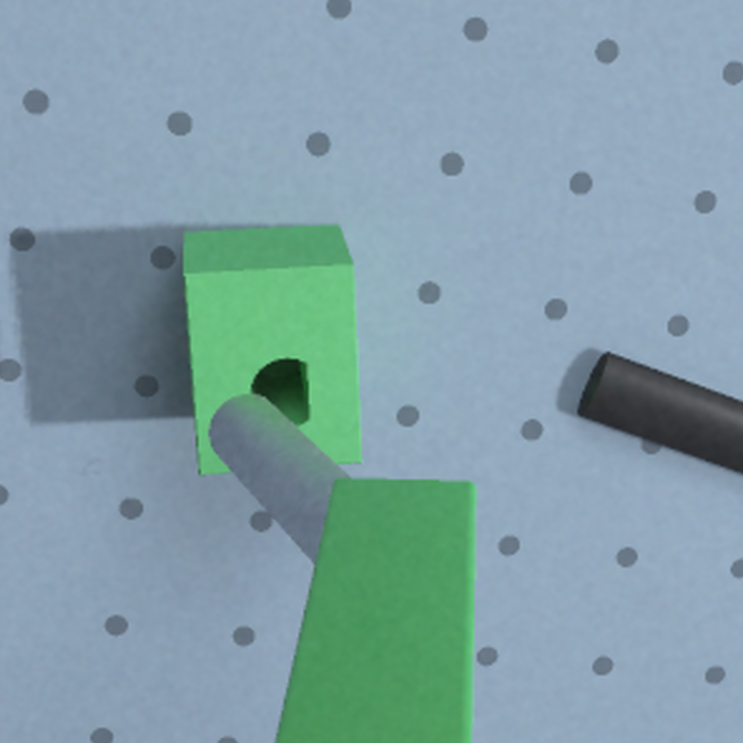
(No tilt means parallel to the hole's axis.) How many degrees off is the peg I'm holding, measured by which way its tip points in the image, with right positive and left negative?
-15.3°

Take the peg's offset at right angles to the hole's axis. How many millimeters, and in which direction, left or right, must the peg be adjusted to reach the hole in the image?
6.6 mm, right

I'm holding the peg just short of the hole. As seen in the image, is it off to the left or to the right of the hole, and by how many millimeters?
To the left, 6.6 mm

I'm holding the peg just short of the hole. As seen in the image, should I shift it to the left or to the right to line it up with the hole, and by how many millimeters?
To the right, 6.6 mm
